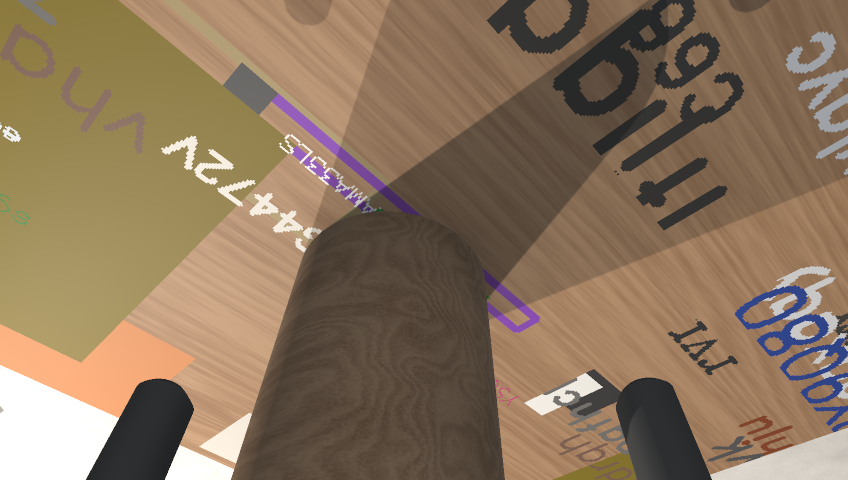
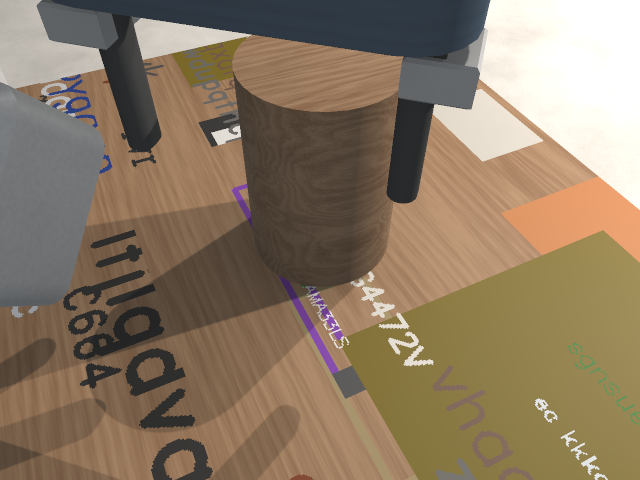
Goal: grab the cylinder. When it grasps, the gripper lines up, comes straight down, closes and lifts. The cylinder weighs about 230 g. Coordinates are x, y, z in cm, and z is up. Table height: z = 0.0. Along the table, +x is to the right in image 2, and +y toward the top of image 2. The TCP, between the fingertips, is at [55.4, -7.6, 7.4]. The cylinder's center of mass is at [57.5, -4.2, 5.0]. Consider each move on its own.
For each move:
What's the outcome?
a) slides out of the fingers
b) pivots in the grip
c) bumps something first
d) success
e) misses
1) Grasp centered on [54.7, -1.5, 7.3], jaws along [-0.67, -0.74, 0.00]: a
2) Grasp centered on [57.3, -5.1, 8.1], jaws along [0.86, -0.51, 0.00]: d
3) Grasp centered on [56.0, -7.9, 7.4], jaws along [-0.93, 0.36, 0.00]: a
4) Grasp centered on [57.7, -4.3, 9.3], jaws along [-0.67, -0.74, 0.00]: d
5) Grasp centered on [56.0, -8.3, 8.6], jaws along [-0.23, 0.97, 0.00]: c
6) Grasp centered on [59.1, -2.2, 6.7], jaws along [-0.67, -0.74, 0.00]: c
